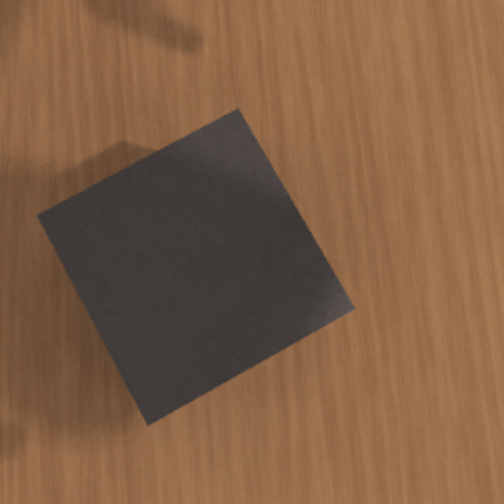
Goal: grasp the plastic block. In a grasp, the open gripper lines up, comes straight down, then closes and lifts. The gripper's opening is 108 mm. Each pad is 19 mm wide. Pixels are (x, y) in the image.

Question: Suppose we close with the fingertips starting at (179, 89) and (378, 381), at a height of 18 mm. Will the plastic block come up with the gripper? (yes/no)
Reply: yes
